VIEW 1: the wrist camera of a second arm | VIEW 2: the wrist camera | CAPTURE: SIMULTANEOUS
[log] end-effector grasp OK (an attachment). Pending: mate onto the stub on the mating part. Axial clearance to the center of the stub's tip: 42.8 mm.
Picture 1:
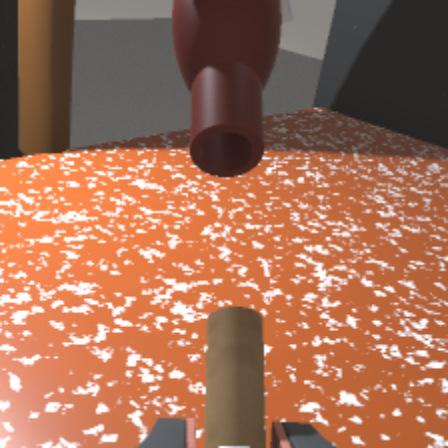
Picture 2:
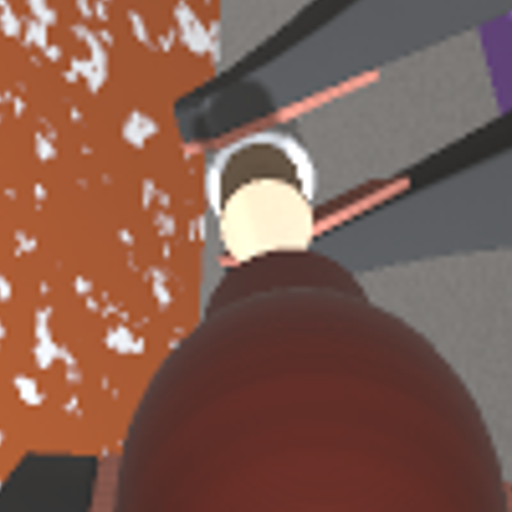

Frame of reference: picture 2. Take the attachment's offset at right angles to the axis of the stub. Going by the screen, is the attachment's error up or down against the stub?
The error is down on the screen.

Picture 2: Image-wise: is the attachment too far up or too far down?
Too far down

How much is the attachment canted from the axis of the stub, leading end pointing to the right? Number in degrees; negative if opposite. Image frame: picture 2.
+0.7

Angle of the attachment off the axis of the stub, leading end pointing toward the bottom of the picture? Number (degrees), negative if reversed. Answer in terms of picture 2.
-0.5
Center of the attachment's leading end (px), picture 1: (226, 152)
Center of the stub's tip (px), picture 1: (234, 320)
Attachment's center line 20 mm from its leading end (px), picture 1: (226, 88)
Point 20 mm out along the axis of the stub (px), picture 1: (234, 237)
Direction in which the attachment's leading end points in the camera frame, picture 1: [-0.03, 0.90, -0.43]
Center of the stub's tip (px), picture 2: (266, 225)
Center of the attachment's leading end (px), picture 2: (288, 331)
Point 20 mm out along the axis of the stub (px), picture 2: (272, 262)
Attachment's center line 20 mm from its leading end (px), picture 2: (295, 394)
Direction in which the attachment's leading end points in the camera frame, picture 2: [0.04, -0.28, 0.96]
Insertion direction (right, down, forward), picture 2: [0.03, -0.27, 0.96]
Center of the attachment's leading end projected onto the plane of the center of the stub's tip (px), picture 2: (272, 238)
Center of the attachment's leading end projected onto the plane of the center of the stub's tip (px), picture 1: (226, 320)

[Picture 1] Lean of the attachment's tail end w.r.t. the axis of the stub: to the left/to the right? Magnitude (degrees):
0.3 deg left
